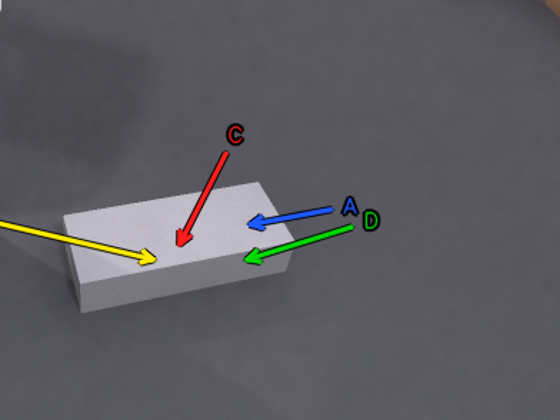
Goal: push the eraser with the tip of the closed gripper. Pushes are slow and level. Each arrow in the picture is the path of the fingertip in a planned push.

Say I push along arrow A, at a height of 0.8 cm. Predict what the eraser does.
It slides along with almost no turn.
